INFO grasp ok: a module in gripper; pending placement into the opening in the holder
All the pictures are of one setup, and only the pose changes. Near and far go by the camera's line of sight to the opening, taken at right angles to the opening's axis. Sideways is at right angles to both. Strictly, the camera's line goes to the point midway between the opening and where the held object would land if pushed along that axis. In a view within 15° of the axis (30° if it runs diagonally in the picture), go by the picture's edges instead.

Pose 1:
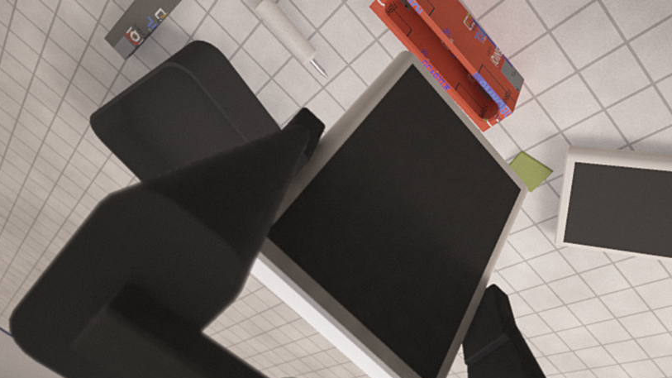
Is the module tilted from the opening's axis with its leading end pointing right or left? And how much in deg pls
Right, 5°

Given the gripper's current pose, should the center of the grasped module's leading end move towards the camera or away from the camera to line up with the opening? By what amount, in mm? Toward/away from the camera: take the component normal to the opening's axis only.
Away, 12 mm

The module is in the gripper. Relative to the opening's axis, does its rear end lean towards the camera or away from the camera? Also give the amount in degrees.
Away, 4°

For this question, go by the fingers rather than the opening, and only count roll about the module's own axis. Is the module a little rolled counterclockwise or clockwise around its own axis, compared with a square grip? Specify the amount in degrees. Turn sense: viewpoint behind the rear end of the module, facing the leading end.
0°

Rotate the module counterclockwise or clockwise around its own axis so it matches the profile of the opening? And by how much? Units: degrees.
0°
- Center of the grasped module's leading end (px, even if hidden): (464, 127)

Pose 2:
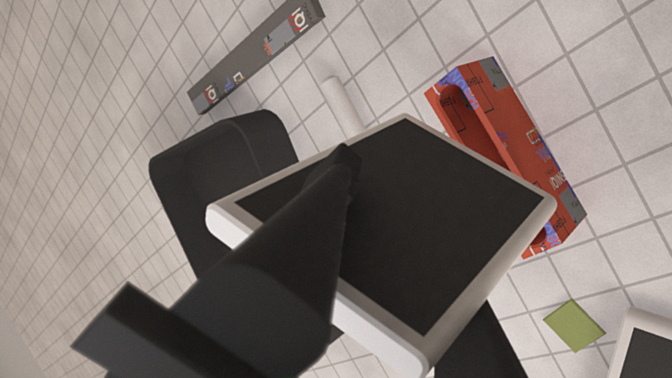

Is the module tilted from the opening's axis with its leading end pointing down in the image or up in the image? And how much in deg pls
Up, 4°

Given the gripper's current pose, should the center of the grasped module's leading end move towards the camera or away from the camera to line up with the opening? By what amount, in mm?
0 mm

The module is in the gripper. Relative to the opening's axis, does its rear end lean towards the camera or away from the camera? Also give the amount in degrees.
Towards, 1°

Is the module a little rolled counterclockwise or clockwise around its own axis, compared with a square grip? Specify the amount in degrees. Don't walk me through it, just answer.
Counterclockwise, 31°

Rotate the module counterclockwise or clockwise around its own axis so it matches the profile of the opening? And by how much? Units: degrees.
Clockwise, 31°
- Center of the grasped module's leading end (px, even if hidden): (472, 162)

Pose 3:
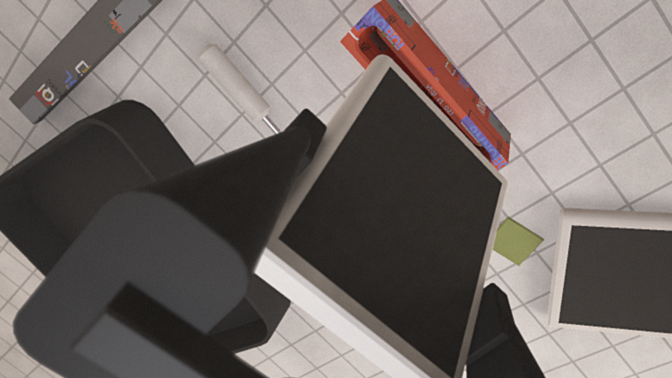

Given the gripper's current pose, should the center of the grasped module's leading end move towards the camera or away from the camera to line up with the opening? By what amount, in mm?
Towards, 1 mm

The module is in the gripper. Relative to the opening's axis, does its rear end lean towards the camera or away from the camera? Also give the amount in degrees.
Away, 13°

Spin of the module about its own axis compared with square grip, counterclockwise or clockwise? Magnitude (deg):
0°

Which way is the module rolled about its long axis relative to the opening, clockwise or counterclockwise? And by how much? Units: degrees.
0°
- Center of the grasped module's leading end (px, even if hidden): (442, 127)

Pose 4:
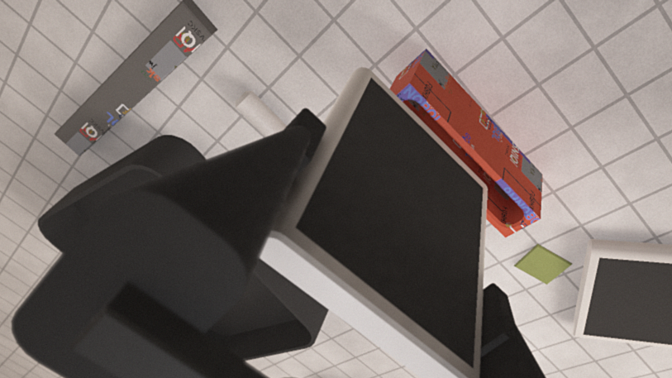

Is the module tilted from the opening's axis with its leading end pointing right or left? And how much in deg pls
Left, 3°

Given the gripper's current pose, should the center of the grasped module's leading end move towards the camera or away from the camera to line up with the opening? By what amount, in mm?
Away, 11 mm

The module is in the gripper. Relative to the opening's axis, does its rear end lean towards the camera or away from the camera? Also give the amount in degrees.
Towards, 4°

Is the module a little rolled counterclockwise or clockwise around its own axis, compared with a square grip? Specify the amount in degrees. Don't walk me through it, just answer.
0°

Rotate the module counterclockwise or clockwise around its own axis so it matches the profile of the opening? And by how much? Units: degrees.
0°
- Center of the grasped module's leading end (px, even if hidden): (422, 137)

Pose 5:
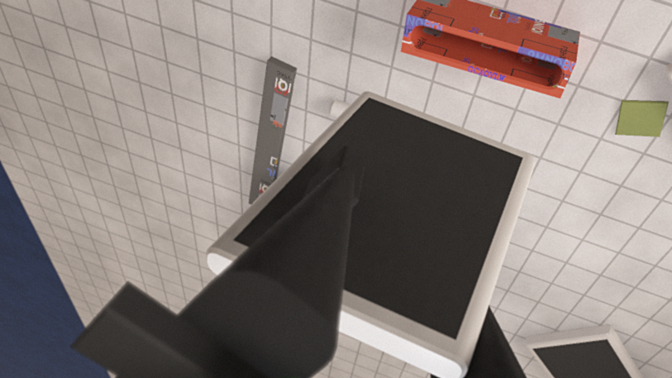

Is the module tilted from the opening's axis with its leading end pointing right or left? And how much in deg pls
Right, 5°

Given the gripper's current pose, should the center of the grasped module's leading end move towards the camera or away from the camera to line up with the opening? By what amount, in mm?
0 mm

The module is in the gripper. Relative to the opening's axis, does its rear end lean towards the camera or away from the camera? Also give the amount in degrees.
Towards, 3°

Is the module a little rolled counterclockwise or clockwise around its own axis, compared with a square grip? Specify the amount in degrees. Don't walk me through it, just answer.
Counterclockwise, 32°

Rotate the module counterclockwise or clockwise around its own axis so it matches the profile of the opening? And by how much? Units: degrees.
Counterclockwise, 2°
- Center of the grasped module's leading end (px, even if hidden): (444, 132)

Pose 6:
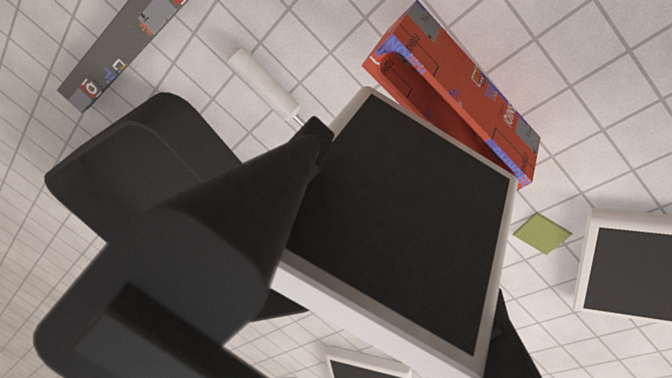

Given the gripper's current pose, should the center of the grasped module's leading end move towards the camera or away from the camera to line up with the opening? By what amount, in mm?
Towards, 3 mm

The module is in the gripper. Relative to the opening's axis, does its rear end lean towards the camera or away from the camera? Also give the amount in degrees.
Towards, 7°

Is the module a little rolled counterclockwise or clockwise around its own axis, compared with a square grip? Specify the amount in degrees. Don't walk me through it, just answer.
Counterclockwise, 17°

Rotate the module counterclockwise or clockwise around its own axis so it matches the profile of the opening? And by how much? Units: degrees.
Clockwise, 17°
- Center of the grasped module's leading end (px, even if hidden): (437, 140)
